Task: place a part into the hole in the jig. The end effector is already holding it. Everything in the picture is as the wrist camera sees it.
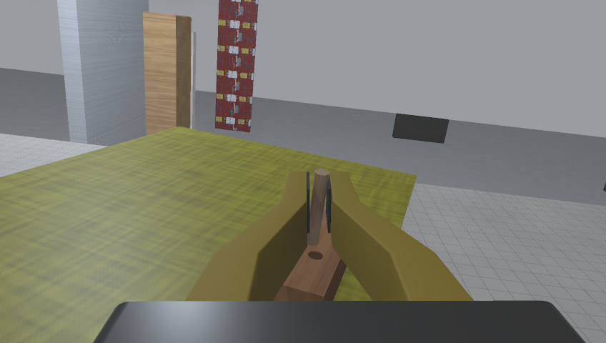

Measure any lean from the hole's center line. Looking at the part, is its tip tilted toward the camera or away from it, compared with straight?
away
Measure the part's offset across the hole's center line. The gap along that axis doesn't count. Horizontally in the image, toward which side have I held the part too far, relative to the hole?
The left.
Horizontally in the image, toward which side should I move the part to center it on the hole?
The right.
